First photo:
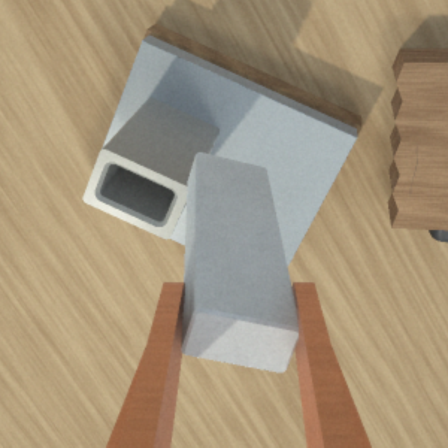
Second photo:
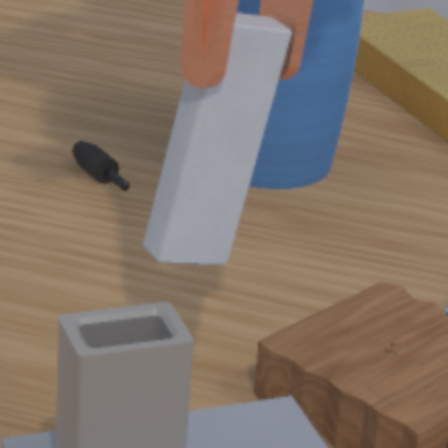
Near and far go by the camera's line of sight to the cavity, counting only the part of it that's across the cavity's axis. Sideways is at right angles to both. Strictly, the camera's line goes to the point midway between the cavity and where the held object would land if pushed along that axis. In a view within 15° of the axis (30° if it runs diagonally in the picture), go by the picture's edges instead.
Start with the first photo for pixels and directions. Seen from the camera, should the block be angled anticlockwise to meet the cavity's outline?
No
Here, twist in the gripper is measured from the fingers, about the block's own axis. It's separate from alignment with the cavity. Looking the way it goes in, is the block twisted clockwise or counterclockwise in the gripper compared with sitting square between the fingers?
It's twisted clockwise in the gripper.
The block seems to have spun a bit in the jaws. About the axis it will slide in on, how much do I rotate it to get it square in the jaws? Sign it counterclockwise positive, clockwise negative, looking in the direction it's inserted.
17°
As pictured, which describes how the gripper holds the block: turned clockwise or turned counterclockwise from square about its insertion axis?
It's held turned clockwise from square.
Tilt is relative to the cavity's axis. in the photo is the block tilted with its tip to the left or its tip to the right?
left
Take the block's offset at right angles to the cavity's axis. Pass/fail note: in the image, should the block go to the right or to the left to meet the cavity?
To the left
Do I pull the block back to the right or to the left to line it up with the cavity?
left
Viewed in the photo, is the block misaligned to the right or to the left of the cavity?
Right
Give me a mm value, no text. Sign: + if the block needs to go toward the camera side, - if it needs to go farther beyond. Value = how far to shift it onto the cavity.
-22
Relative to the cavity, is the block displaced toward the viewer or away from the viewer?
Toward the viewer
